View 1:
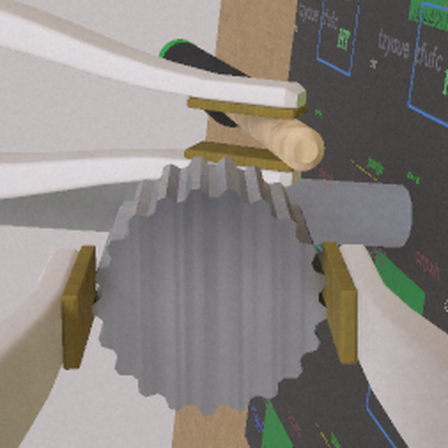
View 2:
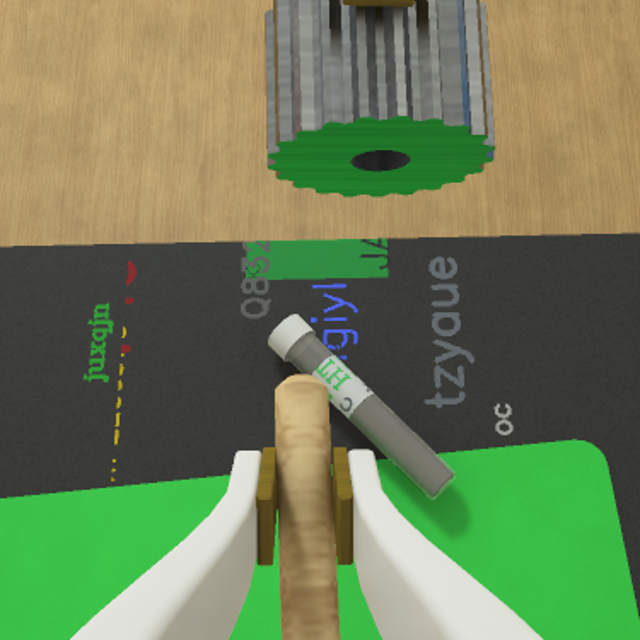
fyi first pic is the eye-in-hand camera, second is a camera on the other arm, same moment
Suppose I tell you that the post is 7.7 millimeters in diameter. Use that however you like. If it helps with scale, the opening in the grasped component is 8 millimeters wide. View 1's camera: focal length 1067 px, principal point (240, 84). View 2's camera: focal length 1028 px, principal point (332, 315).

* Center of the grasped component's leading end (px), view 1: (209, 256)
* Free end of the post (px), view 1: (305, 151)
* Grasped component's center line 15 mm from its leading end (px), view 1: (210, 289)
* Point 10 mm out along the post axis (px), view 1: (322, 162)
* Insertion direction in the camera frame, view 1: [-0.21, -0.13, 0.97]
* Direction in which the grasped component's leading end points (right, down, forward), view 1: [-0.03, -0.14, 0.99]
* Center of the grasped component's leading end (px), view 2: (380, 161)
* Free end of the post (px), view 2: (300, 379)
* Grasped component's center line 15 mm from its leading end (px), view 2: (376, 57)
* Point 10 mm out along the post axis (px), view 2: (298, 314)
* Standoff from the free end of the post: 24 mm
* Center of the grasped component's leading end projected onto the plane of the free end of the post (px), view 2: (392, 323)
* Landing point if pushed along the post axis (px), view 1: (185, 217)

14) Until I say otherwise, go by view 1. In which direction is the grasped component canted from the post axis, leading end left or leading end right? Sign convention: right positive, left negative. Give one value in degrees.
10

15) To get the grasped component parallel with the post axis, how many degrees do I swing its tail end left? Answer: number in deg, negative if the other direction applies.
-10

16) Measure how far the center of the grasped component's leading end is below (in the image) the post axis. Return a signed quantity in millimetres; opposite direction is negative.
11

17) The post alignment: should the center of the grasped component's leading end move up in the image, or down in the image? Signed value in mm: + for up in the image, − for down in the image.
11

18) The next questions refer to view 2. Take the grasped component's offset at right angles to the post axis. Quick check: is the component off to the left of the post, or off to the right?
It's off to the right.

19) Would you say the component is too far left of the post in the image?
No

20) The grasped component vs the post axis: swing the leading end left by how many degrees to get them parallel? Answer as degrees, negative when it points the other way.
-1
